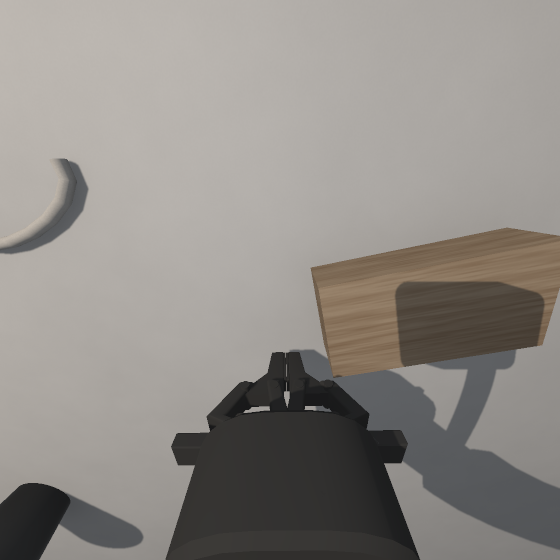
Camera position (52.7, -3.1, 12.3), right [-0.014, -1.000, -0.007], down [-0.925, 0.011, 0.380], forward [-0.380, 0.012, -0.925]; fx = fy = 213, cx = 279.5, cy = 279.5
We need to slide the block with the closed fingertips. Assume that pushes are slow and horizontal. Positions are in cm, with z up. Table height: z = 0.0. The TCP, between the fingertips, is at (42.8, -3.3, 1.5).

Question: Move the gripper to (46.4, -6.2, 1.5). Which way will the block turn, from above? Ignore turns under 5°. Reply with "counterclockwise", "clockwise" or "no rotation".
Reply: clockwise
